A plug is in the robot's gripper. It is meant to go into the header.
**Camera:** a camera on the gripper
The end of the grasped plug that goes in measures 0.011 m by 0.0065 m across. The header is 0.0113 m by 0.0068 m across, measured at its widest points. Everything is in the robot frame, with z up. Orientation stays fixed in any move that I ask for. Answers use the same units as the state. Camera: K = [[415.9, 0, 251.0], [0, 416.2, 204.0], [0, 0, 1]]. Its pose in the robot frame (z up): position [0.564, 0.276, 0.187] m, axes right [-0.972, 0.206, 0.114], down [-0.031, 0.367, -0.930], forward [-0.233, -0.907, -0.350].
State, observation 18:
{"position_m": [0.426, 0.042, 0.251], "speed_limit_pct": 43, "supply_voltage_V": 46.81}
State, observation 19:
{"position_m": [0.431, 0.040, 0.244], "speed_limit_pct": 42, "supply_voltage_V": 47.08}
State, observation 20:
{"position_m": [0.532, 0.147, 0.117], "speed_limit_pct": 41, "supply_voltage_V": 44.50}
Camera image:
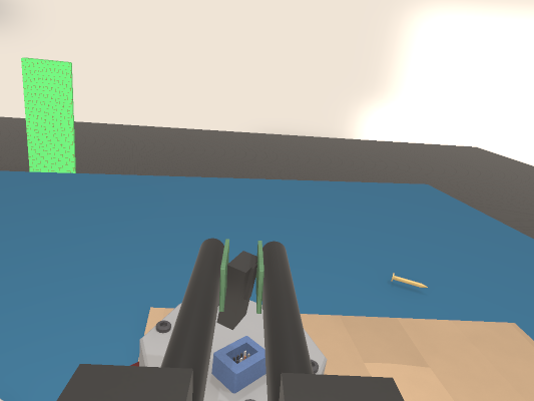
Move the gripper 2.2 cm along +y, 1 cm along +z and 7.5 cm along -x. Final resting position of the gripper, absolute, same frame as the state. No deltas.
[0.457, 0.169, 0.127]
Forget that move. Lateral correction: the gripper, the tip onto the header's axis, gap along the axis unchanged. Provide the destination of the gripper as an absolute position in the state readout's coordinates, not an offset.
[0.525, 0.143, 0.117]
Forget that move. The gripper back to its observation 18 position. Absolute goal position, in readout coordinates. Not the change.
[0.426, 0.042, 0.251]
